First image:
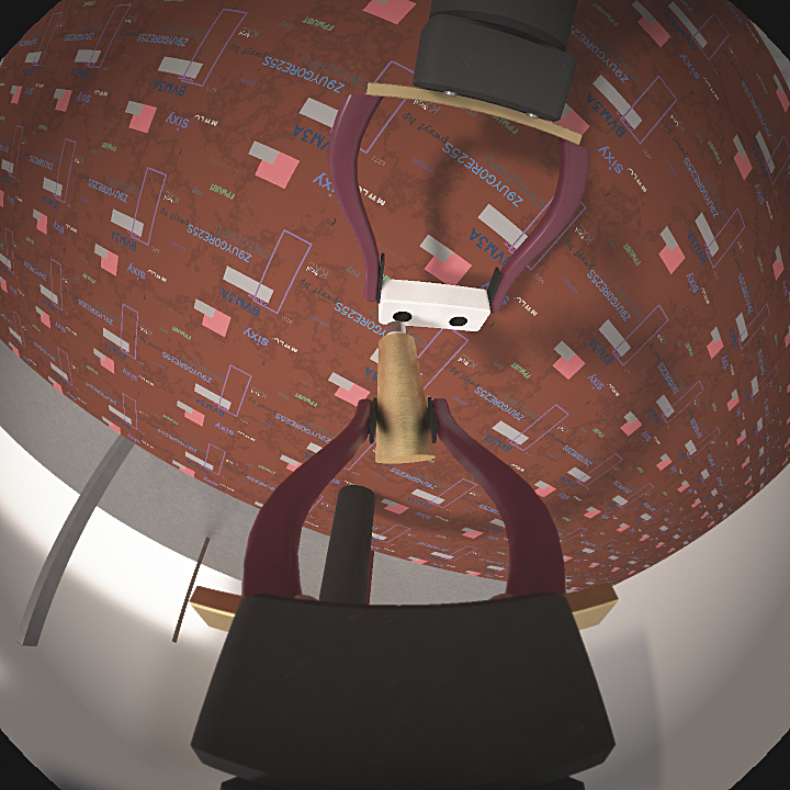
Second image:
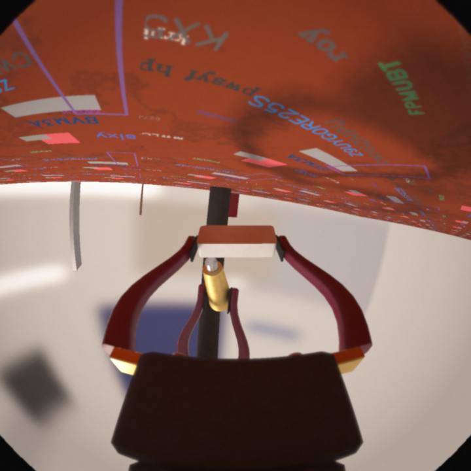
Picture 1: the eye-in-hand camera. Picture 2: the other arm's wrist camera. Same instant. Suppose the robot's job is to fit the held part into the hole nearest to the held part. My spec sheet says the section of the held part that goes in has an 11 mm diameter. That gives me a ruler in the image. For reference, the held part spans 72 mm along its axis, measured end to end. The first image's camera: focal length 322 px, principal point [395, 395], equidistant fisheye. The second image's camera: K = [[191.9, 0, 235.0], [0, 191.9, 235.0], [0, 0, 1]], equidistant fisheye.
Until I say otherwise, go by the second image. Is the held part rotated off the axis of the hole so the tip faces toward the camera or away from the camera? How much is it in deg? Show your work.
Tip at [210, 261]
50 mm back along its center line: [218, 291]
If it were straight, that would be at [215, 291]
The difference has a component of 0.3 px away from the camera
At about 0.75 px/mm, that's 0.3 / 0.75 = 0.4 mm
Its rear end leans asin(0.4 / 50) = 0° that way
Answer: 0°
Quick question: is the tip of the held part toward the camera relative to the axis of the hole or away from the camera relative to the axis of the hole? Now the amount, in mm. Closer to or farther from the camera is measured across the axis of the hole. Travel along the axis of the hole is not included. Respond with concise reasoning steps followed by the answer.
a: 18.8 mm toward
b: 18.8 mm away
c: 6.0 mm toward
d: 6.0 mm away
The second image: tip at [210, 261], hole at [215, 246]
The first image: tip at [395, 326], hole at [402, 316]
Let g be the gap along the axis, d the offset away from the second image's camera, and s the offset to the right in the second image
s ≈ -6.2 mm
In the second image it looks 12.4 mm out along the axis: 0.74 g - 0.67 d - 0.02 s = 12.4
In the first image it looks 5.0 mm out along the axis: 0.83 g + 0.53 d + 0.18 s = 5.0
Solving: g = 11.2 mm, d = -6.0 mm
Answer: c
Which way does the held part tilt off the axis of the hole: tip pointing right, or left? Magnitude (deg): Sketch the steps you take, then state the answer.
Tip at [210, 261]
50 mm back along its center line: [218, 291]
If it were straight, that would be at [215, 291]
The difference has a component of 3.3 px right
At about 0.91 px/mm, that's 3.3 / 0.91 = 3.6 mm
Its rear end leans asin(3.6 / 50) = 4° that way, so its tip points left
Answer: Left, 4°
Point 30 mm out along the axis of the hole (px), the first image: [403, 363]
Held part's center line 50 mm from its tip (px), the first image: [402, 415]
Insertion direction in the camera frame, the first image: [0.00, -0.94, 0.35]
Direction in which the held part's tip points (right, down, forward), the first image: [-0.07, -0.94, 0.32]
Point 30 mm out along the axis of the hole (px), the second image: [218, 268]
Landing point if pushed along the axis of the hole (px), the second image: [209, 252]
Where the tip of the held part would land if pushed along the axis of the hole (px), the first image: [395, 309]
